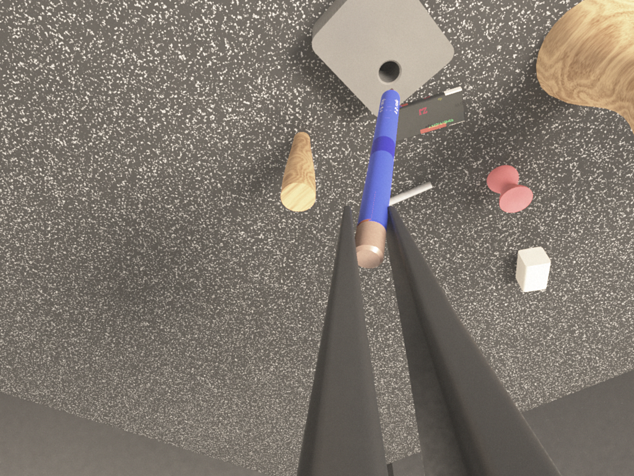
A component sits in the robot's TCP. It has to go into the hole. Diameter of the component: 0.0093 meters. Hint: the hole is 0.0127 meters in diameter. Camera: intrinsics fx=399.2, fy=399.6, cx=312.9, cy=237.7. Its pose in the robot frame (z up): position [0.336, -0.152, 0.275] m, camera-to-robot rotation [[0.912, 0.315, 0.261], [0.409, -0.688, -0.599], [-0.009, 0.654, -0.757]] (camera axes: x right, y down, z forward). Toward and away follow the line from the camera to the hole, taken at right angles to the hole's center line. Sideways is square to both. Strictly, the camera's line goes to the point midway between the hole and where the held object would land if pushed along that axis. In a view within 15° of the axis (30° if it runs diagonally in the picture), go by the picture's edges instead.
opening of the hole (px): (389, 72)
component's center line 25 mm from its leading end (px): (388, 109)
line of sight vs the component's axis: 21 degrees
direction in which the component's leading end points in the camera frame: [0.20, -0.65, 0.73]
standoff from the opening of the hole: 3.8 cm
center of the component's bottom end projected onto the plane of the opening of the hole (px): (382, 65)
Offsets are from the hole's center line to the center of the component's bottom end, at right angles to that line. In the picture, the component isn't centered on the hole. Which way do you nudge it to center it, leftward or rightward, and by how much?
Rightward, 2 mm
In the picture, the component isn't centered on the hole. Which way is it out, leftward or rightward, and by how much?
Leftward, 2 mm
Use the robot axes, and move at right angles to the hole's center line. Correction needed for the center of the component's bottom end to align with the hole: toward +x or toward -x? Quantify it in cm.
0.6 cm +x
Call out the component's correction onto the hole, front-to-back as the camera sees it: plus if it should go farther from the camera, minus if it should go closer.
+6 mm
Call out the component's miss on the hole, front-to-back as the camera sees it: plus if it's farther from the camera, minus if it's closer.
-6 mm
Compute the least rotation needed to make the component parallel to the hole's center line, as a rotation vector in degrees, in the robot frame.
[-5, 10, 0]
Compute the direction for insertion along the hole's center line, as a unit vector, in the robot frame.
[0.00, 0.00, -1.00]
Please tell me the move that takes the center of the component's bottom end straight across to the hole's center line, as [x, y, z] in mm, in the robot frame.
[5.7, -2.1, 0.0]
